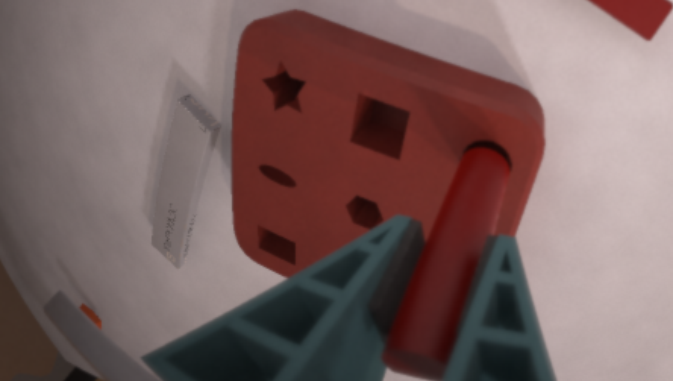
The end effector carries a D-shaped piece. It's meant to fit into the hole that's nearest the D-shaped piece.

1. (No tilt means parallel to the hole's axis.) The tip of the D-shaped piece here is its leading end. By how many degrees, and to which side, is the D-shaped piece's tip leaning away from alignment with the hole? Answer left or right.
3 degrees, right

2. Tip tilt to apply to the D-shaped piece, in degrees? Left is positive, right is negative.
+3°

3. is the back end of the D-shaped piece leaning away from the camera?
yes

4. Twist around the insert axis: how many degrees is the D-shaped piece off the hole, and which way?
14°, counterclockwise

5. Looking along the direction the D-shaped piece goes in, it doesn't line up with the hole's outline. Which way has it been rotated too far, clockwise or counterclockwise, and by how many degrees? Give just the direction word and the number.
counterclockwise 14
